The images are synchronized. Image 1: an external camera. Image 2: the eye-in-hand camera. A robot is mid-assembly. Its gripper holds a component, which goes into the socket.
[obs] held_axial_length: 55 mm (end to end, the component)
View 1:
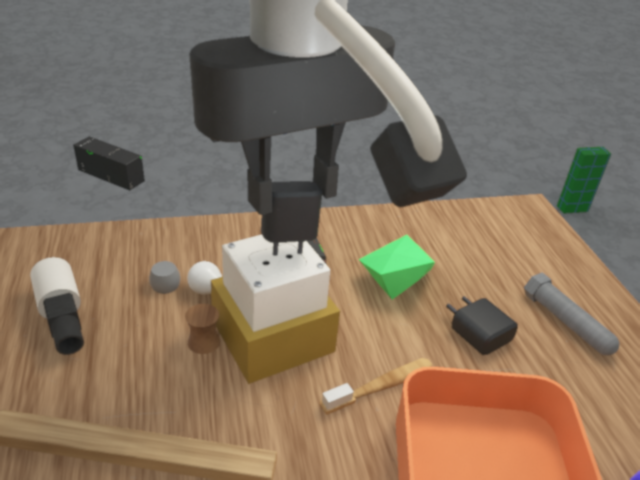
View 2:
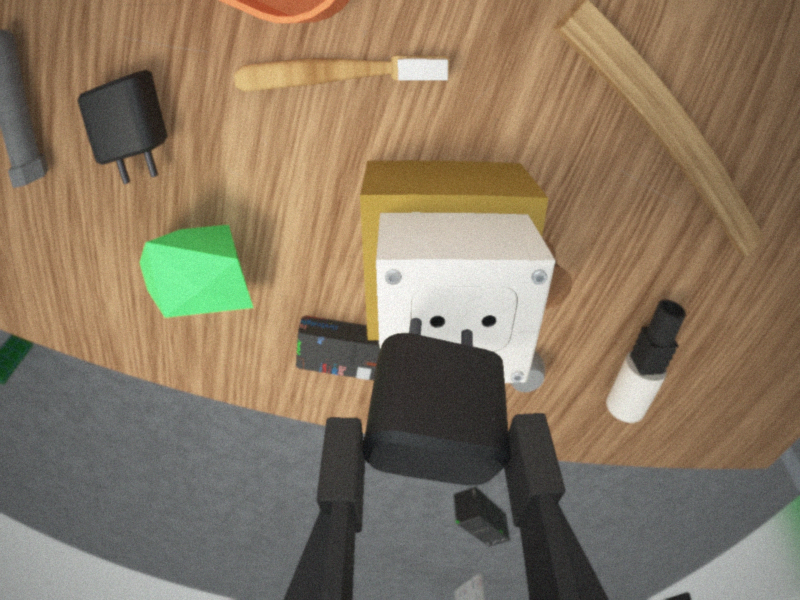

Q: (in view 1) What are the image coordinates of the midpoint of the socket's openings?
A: [277, 259]

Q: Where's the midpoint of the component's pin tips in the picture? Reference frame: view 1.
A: [287, 254]

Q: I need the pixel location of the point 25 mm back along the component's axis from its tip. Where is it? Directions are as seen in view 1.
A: [289, 224]

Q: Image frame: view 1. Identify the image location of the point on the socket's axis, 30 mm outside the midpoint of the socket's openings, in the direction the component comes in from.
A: [278, 227]

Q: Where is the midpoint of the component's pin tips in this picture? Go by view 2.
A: [441, 326]

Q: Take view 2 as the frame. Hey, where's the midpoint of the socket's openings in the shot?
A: [463, 321]

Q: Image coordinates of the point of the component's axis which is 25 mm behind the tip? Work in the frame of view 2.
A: [439, 382]

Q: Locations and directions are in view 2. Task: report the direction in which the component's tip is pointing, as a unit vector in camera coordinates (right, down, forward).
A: [0.09, -0.67, 0.74]

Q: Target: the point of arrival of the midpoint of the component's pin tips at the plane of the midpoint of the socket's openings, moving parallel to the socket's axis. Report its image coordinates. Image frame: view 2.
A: [441, 322]

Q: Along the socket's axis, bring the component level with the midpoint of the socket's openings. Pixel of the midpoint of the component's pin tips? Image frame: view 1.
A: [287, 256]

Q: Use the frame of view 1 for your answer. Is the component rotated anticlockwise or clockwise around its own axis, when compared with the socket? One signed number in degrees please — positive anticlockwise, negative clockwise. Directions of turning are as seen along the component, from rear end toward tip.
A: -13

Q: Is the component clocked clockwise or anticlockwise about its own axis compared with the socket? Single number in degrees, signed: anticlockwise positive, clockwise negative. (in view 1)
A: -13

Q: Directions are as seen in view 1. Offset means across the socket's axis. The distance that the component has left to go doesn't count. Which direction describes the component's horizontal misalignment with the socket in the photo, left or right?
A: Right

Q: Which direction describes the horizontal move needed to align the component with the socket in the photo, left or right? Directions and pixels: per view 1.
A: Left

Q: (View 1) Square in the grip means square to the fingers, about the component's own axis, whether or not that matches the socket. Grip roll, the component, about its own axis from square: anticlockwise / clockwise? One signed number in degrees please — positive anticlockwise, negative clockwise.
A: -13

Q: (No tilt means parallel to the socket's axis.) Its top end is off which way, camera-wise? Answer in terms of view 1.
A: Away from the camera.

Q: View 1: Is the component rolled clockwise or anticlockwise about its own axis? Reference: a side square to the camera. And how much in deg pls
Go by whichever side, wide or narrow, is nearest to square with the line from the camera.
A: 16° anticlockwise

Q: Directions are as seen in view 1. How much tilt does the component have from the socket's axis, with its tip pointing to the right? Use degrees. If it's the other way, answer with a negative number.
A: -2

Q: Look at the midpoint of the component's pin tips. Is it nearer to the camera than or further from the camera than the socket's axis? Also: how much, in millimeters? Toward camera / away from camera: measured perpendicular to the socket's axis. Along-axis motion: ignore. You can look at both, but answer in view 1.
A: 4.1 mm further

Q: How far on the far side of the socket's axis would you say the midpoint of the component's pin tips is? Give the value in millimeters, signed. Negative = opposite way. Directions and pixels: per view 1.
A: 4.1
